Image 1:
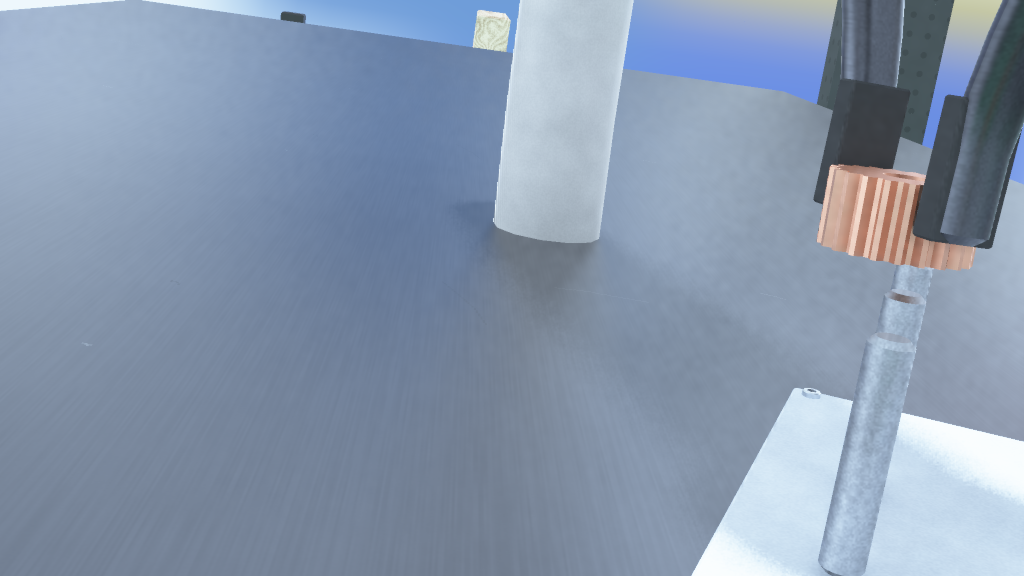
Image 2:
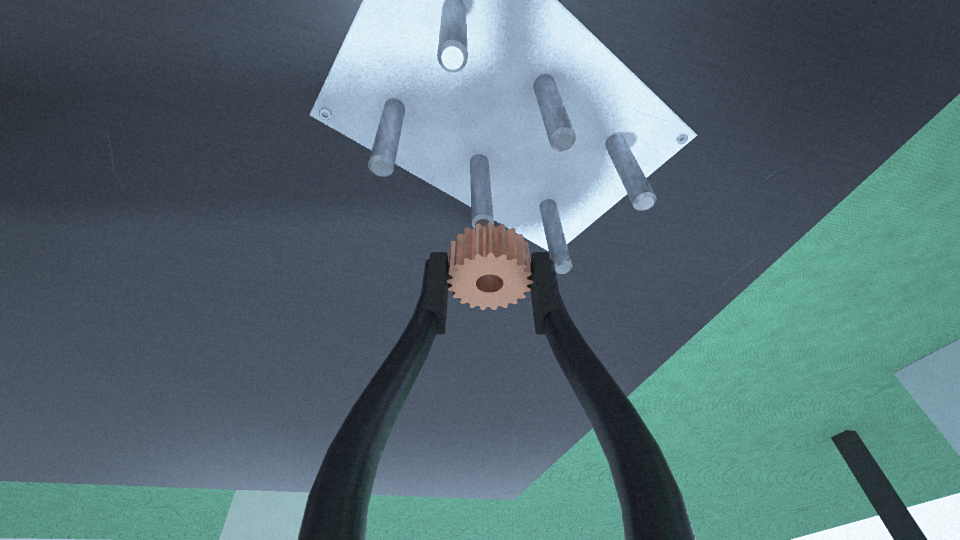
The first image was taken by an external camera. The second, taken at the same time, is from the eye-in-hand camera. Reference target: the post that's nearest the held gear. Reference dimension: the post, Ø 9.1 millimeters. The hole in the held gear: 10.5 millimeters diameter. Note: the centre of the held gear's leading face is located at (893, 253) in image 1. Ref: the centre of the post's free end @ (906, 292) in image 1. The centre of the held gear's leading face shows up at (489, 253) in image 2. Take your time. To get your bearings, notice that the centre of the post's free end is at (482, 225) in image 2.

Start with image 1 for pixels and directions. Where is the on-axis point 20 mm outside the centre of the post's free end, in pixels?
(926, 204)
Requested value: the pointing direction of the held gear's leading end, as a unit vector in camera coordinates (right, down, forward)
[-0.13, 0.97, 0.21]
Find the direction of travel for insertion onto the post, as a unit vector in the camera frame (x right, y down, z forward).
[-0.14, 0.96, 0.24]
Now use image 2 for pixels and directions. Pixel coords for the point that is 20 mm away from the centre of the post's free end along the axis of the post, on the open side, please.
(485, 259)
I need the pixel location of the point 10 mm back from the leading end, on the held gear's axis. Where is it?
(489, 271)
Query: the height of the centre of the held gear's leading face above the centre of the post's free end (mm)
9.1
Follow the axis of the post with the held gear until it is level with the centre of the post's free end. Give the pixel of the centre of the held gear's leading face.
(488, 238)
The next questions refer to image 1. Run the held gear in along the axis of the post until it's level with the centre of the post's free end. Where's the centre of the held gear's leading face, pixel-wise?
(884, 293)
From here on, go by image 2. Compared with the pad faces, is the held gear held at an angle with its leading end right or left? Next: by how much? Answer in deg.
0.1 degrees right
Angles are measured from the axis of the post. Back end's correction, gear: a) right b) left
a
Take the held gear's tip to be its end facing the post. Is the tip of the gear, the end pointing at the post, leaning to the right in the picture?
Yes
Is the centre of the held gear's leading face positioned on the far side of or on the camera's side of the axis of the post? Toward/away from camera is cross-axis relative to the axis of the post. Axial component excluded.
far side
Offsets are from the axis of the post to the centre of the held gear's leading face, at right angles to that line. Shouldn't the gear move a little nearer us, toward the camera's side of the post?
Yes
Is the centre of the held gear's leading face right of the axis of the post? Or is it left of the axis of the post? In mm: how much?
1.8 mm right
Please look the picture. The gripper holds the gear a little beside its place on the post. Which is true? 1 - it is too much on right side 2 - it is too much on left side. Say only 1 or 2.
1
